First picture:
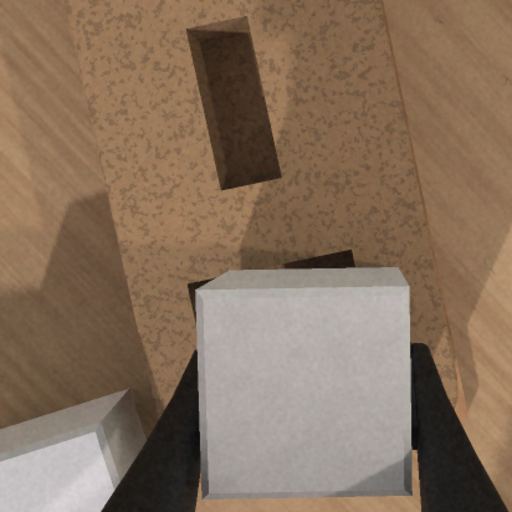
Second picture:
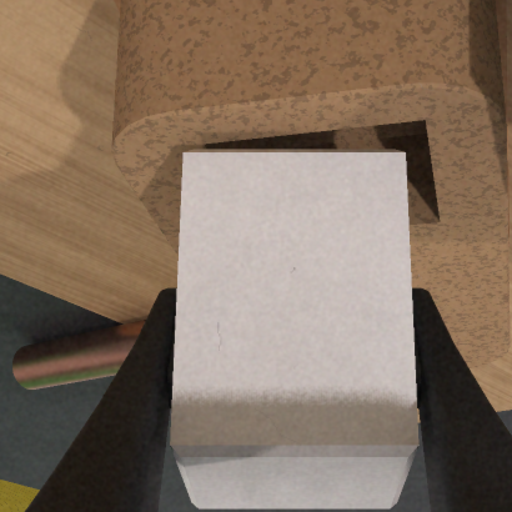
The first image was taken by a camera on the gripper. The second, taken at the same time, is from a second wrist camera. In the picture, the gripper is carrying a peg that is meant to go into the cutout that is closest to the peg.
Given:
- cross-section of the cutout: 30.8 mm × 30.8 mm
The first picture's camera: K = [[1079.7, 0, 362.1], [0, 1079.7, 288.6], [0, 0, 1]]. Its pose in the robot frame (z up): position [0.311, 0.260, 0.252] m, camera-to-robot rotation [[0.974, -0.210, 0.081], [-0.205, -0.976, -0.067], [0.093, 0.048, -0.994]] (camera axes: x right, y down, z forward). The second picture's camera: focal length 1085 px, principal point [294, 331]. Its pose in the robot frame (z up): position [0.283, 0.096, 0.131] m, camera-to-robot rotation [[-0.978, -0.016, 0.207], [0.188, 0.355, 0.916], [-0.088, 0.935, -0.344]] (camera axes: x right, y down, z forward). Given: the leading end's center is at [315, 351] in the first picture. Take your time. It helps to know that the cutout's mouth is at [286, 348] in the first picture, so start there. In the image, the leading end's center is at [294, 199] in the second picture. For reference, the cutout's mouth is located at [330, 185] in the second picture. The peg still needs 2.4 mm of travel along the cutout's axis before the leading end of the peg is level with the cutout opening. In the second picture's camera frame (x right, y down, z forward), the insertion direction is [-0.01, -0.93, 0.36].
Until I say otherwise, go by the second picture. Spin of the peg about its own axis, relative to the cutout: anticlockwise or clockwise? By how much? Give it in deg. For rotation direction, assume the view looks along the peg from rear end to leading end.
Clockwise, 11 deg
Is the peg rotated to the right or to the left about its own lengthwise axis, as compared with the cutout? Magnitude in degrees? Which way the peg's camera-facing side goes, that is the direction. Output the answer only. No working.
Right, 11 deg
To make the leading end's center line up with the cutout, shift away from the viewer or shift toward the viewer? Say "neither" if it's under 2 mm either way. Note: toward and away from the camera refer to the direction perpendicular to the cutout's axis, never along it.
neither
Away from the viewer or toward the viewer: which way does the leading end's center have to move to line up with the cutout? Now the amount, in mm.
0 mm
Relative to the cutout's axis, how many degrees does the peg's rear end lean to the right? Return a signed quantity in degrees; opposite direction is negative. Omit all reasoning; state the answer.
0
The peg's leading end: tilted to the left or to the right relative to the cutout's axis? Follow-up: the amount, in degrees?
0 deg
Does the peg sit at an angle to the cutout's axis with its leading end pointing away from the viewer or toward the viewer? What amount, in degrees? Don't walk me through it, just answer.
Away, 1 deg
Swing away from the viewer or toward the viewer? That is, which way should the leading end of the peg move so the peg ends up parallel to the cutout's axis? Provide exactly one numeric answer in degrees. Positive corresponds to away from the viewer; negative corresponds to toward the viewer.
-1
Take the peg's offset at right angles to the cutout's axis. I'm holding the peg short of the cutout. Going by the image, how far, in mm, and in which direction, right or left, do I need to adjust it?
5 mm, right
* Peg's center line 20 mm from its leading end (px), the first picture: [311, 368]
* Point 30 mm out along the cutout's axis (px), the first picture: [272, 372]
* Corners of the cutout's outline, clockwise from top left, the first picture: [186, 283], [351, 249], [386, 412], [222, 446]
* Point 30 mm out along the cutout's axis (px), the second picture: [334, 375]
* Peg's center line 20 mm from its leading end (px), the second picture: [294, 323]
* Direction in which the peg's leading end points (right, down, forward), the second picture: [0.00, -0.93, 0.38]
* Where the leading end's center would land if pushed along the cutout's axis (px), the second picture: [294, 185]
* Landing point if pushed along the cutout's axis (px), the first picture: [316, 349]
